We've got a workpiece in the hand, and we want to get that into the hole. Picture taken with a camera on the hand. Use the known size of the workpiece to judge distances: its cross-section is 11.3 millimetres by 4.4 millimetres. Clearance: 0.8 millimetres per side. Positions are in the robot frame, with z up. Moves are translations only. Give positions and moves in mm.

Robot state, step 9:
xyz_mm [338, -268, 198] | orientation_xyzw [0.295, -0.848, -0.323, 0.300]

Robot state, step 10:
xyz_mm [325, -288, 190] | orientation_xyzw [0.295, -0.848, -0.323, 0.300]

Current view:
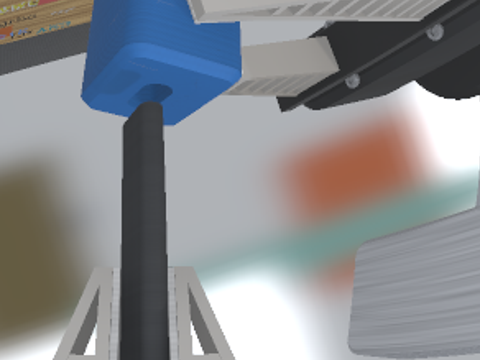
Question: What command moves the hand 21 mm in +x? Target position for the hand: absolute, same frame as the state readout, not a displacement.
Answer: [346, -288, 190]
